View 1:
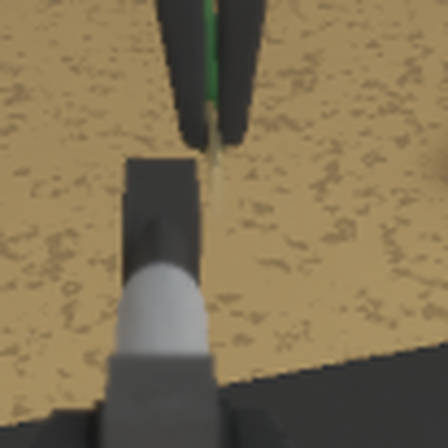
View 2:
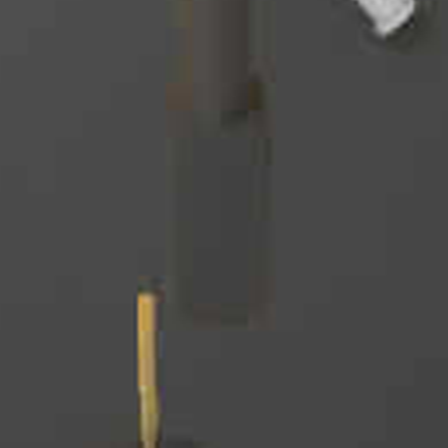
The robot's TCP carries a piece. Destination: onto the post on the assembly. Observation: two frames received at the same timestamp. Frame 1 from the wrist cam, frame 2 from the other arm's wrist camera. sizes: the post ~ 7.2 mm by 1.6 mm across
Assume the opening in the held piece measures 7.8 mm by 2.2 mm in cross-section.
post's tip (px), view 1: (217, 191)
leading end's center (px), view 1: (161, 212)
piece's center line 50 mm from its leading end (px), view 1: (161, 372)
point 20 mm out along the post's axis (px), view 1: (222, 247)
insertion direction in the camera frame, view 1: [0.00, -0.25, 0.97]
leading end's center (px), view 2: (217, 286)
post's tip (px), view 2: (145, 311)
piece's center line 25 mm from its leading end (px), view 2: (215, 62)
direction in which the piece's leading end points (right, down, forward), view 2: [0.03, 0.90, 0.43]
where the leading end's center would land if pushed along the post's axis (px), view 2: (217, 299)
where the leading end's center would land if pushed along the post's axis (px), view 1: (161, 207)

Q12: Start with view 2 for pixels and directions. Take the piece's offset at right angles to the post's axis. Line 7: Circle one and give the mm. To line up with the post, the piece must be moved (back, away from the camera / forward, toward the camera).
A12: Forward, toward the camera, 2.3 mm

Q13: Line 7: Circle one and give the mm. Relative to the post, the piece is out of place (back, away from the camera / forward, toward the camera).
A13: Back, away from the camera, 2.3 mm

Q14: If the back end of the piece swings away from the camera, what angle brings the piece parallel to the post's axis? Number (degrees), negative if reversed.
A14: 1

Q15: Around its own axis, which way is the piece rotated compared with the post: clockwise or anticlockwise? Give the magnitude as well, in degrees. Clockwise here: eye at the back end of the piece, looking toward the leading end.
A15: clockwise, 2 deg
